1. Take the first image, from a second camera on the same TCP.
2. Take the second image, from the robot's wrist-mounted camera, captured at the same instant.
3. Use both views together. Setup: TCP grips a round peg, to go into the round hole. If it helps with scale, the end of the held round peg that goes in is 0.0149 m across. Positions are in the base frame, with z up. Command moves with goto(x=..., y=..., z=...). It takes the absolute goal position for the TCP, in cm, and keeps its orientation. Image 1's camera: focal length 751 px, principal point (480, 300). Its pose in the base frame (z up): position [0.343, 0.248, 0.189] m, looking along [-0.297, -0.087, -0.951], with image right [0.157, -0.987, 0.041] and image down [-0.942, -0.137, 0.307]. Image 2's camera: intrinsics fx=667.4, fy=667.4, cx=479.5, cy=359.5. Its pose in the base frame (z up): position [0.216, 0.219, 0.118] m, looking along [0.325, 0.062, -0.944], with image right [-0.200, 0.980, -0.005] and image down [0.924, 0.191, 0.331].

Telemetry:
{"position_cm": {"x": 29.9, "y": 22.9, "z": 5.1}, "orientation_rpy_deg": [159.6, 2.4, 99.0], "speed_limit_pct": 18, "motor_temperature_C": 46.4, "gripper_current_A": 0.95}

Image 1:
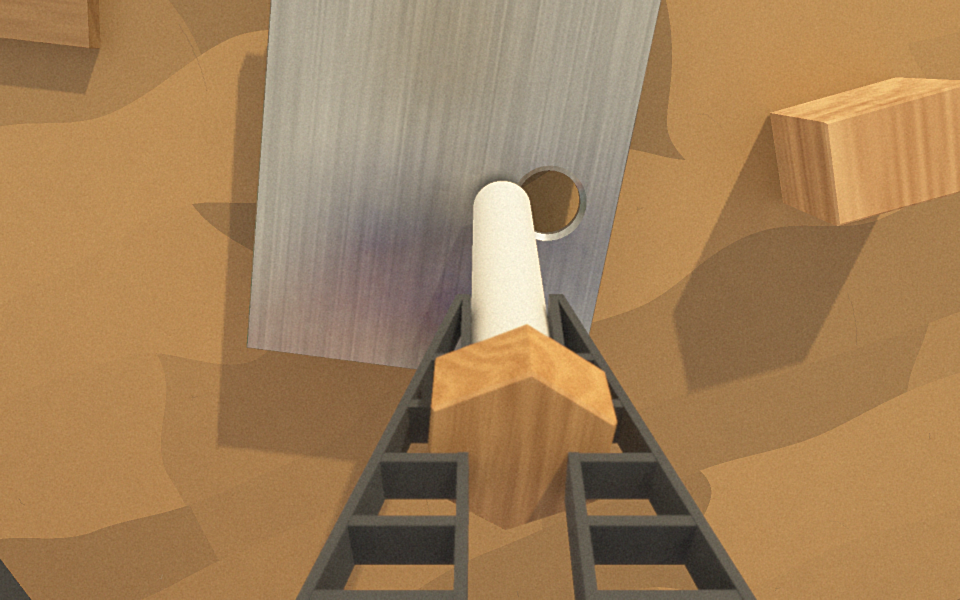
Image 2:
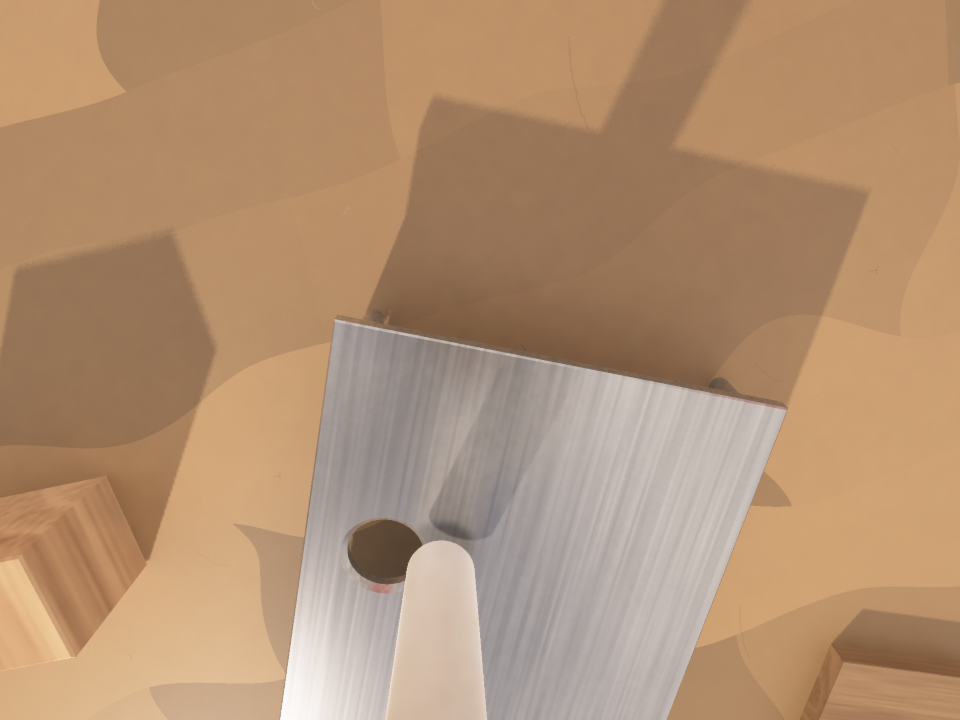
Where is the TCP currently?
{"x": 29.9, "y": 22.9, "z": 5.1}
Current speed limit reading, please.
18%
